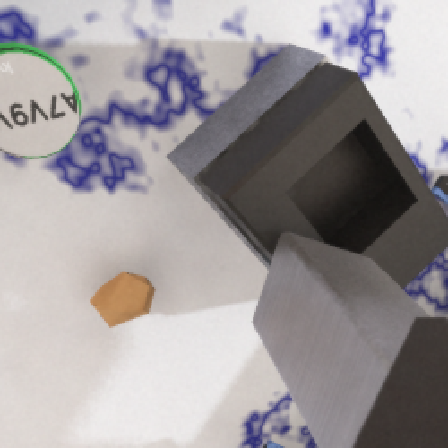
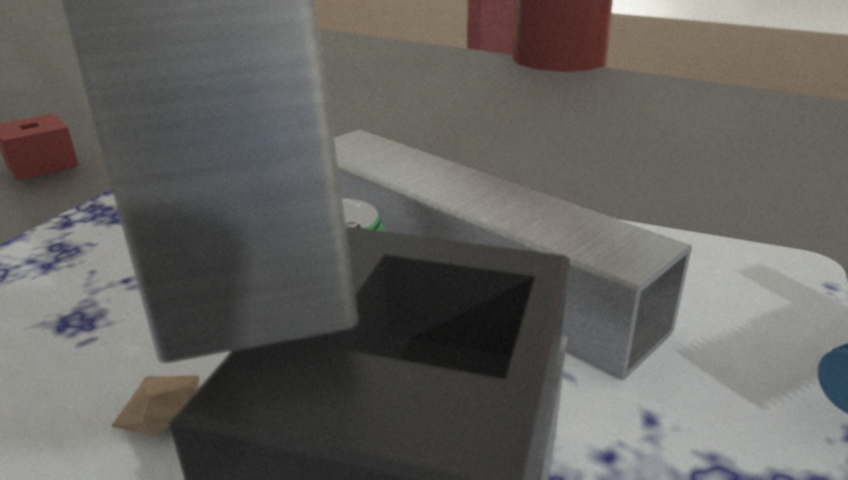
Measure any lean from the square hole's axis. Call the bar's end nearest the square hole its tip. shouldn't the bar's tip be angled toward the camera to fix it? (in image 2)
no
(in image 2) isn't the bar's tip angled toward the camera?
yes
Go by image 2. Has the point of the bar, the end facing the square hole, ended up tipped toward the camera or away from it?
Toward the camera
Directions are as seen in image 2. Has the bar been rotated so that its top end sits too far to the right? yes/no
no
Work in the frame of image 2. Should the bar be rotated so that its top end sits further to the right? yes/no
yes
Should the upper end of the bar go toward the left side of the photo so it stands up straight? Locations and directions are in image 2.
No
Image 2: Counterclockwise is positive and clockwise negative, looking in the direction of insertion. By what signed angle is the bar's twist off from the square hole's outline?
+31°
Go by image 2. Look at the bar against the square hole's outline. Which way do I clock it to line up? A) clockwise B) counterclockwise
A
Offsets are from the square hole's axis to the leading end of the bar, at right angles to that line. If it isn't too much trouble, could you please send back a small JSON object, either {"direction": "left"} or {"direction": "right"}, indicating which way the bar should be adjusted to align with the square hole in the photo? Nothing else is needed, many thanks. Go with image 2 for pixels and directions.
{"direction": "right"}
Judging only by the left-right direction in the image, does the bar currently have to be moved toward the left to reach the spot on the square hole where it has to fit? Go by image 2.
No
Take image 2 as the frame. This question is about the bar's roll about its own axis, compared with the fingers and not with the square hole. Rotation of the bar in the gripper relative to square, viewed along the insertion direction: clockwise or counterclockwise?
Clockwise
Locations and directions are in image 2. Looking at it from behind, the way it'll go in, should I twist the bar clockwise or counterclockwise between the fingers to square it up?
counterclockwise
